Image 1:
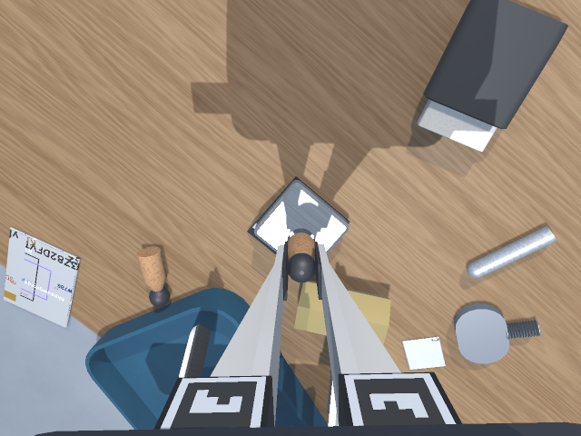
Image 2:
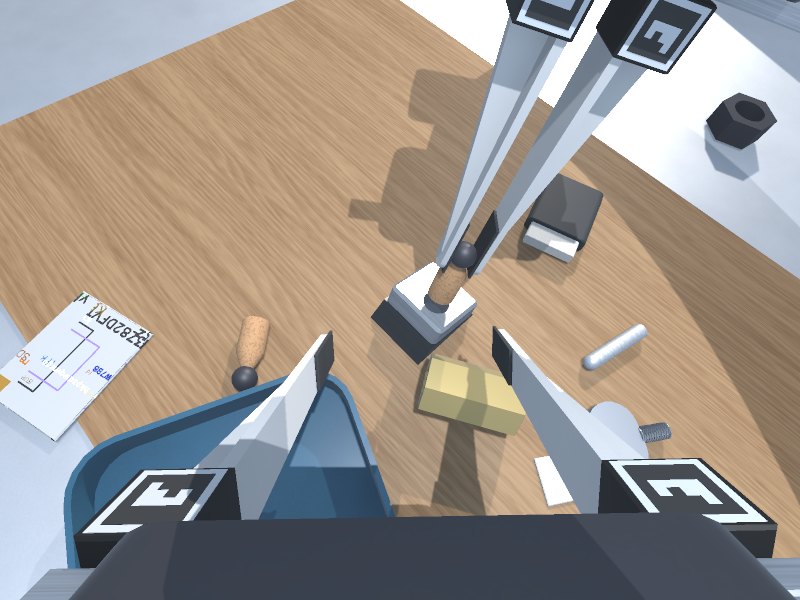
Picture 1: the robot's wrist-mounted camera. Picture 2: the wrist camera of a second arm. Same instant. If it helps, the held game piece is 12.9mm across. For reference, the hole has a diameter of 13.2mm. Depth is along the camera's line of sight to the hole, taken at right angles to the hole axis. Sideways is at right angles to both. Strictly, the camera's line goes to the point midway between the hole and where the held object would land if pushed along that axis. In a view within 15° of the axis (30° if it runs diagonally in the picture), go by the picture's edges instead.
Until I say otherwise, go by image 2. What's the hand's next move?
It's lined up and straight, so push it straight in.

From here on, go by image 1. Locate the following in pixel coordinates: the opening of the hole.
[301, 241]

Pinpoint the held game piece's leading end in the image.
[301, 246]

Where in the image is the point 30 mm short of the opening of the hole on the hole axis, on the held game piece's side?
[301, 262]

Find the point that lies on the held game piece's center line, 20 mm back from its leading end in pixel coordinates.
[301, 260]

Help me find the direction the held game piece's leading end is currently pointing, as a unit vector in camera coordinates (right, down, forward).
[0.02, -0.22, 0.98]

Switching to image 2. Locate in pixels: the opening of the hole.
[436, 302]

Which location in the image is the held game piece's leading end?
[440, 294]

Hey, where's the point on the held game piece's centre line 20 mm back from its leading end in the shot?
[455, 267]

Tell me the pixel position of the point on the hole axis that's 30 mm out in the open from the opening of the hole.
[458, 262]

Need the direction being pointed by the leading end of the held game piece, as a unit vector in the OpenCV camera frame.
[-0.26, 0.58, 0.77]

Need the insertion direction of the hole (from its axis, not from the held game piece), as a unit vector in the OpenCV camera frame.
[-0.26, 0.59, 0.77]

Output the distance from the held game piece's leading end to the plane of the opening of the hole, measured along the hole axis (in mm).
6.5

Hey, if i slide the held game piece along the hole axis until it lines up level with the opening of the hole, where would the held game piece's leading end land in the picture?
[436, 302]

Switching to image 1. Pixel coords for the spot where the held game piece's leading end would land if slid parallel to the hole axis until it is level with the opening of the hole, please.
[300, 242]
